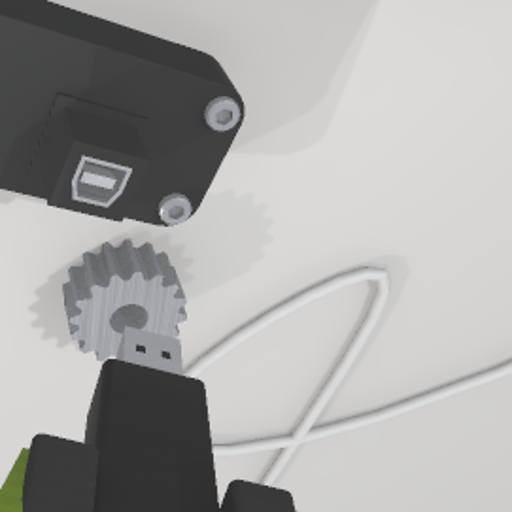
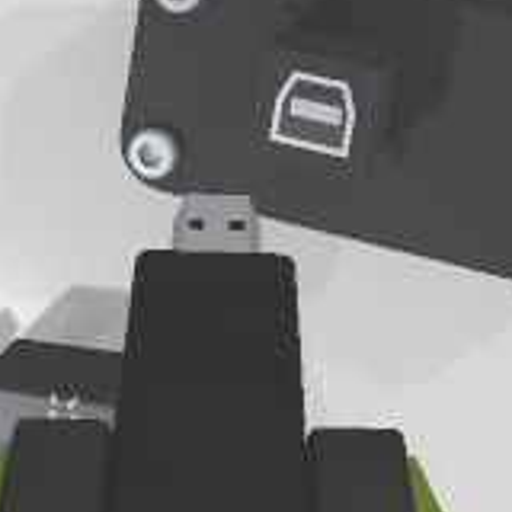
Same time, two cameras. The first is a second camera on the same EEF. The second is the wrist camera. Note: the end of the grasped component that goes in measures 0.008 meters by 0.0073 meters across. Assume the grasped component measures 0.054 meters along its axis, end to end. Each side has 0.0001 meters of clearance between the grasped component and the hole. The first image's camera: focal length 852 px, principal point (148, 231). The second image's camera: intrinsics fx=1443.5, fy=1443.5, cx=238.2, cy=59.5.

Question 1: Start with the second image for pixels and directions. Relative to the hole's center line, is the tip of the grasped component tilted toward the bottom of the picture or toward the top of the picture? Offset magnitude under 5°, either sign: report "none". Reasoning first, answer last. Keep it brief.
Tip at (216, 228)
30 mm back along its center line: (209, 435)
If it were straight, that would be at (102, 354)
The difference has a component of 78.7 px toward the bottom of the picture
At about 12.77 px/mm, that's 78.7 / 12.77 = 6.2 mm
Its rear end leans asin(6.2 / 30) = 12° that way, so its tip points toward the top of the picture
Final answer: up
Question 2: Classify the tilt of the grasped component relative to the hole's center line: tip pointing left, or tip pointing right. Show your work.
Tip at (216, 228)
30 mm back along its center line: (209, 435)
If it were straight, that would be at (102, 354)
The difference has a component of 99.6 px right
At about 13.11 px/mm, that's 99.6 / 13.11 = 7.6 mm
Its rear end leans asin(7.6 / 30) = 15° that way, so its tip points left
Final answer: left
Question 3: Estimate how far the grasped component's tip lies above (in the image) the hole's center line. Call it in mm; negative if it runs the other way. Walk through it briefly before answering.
Tip at (216, 228), hole at (314, 113)
Gap along the axis ≈ 45.7 mm
Pushed straight in, it lands at (319, 114)
Its miss has a component of 0.9 px toward the bottom of the picture
Scale that way ≈ 7.95 px/mm
Offset = 0.9 / 7.95 = 0.1 mm
Final answer: -0.1
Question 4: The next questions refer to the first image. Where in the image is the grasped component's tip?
(145, 354)
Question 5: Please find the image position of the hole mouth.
(98, 183)
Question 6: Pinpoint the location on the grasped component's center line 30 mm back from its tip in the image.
(145, 490)
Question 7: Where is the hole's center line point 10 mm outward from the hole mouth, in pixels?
(108, 213)
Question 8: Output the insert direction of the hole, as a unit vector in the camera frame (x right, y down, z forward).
[-0.21, -0.58, 0.79]
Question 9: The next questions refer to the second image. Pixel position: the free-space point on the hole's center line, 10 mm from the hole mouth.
(296, 132)
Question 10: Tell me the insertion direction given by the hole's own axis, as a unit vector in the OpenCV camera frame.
[0.26, -0.20, 0.95]
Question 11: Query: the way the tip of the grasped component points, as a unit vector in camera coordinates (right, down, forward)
[0.00, -0.40, 0.92]
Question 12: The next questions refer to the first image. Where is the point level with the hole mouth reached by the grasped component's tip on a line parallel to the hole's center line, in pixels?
(95, 182)
